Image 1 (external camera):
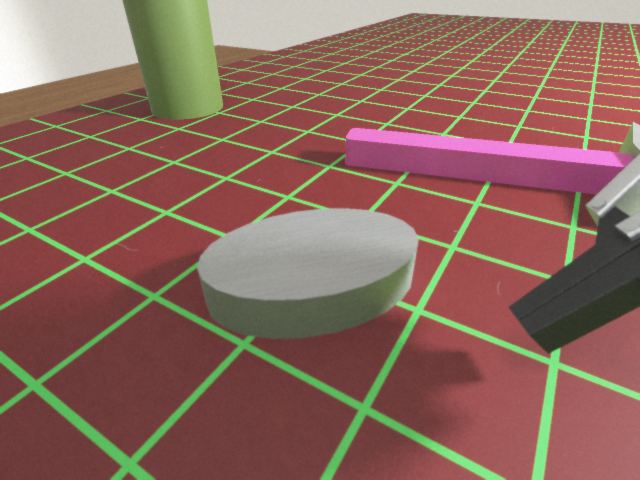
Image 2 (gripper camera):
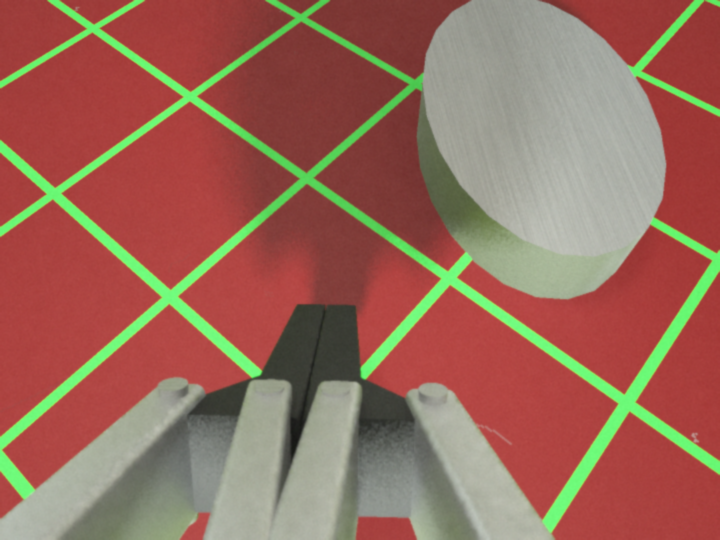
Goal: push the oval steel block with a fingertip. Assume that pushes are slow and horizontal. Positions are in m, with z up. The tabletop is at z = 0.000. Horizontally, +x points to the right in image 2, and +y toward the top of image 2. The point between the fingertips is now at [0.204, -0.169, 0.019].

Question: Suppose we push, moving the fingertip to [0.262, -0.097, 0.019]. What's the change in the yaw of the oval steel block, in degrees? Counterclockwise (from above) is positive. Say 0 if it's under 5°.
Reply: 0
